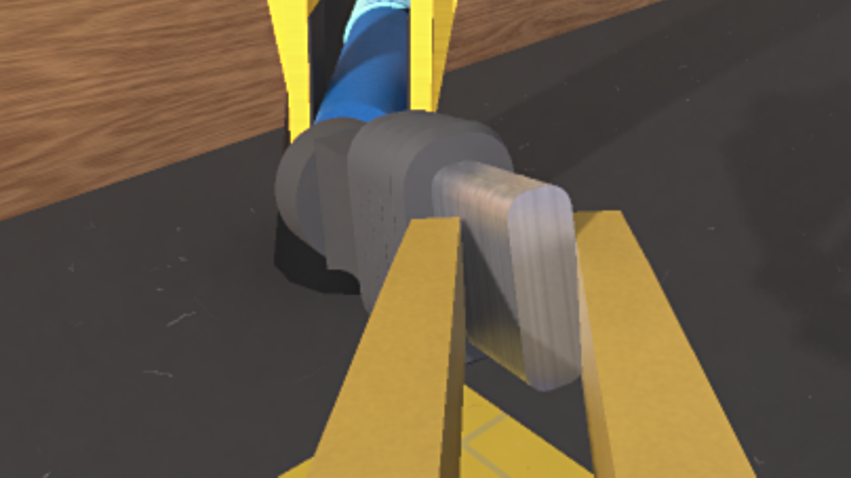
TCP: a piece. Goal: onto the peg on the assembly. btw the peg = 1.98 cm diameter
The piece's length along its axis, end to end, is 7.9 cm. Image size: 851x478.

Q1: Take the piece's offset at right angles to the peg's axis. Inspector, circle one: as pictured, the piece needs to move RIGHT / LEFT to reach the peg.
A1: Right
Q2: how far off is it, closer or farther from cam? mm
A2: closer, 1 mm
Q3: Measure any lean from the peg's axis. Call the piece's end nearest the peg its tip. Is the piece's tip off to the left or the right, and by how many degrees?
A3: The left, 20.0°
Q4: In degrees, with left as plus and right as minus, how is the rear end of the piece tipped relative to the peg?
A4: -20.0°
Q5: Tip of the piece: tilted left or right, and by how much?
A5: Left by 20.0°
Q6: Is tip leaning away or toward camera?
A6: away
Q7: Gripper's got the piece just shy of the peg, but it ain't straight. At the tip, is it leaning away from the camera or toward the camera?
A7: Away
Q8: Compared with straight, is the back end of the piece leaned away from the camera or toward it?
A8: Toward the camera
